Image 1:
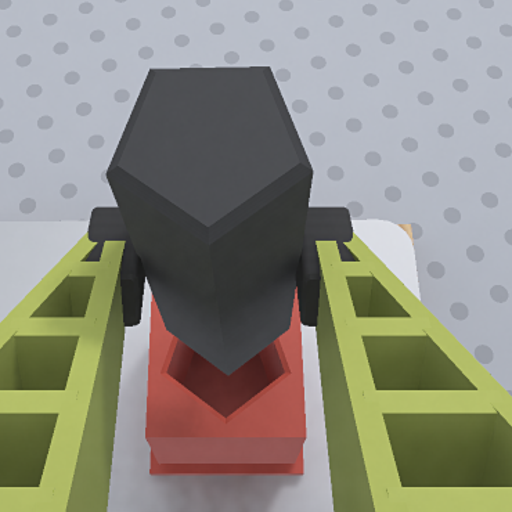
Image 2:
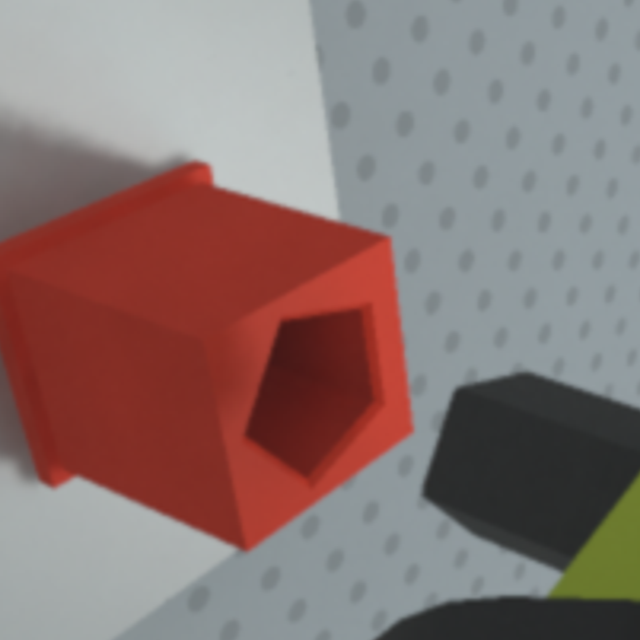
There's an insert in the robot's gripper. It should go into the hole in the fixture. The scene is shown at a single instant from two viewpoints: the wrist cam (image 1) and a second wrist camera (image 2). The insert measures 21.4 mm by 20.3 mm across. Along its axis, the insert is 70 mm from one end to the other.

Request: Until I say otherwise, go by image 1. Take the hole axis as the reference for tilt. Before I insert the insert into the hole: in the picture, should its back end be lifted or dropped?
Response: Lifted
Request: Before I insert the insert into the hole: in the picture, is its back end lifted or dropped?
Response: Dropped
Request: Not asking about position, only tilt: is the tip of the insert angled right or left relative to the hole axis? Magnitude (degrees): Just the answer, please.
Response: Right, 1°
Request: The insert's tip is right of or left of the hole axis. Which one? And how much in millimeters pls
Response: Right, 1 mm
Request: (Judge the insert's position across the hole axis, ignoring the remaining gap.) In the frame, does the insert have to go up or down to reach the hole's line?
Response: It has to go down in the frame.
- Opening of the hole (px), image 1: [225, 352]
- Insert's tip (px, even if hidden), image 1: [228, 311]
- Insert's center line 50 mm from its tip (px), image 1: [216, 207]
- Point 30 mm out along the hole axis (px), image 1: [224, 306]
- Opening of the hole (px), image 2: [320, 391]
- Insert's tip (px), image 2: [476, 447]
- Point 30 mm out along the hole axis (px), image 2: [507, 459]
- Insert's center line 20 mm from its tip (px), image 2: [610, 497]
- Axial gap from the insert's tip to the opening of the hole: 25 mm
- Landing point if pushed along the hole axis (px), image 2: [325, 392]
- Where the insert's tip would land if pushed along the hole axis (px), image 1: [228, 347]
